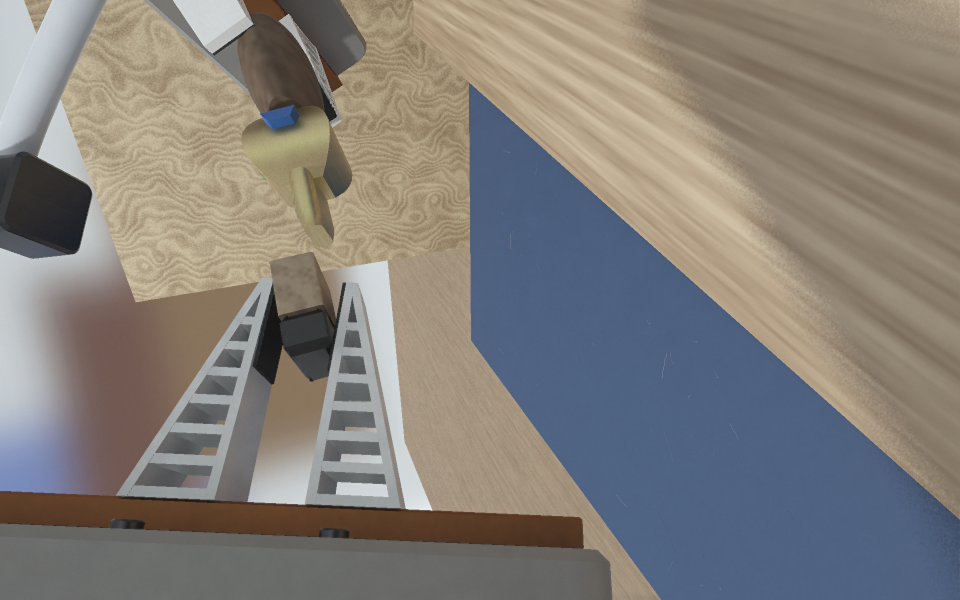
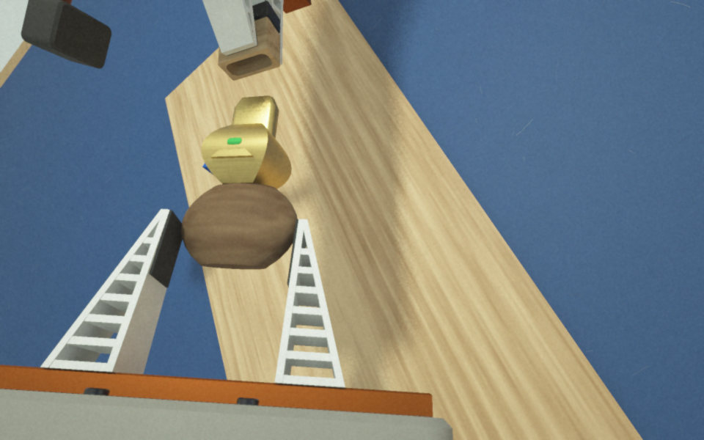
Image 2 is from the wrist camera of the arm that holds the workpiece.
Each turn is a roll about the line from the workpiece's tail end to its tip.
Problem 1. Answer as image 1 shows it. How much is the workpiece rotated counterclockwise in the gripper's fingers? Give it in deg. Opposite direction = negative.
-14
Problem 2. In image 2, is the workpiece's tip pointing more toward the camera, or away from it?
Away
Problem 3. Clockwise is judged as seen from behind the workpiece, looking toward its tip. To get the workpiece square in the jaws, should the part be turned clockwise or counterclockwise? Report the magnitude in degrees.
Clockwise, 14 deg
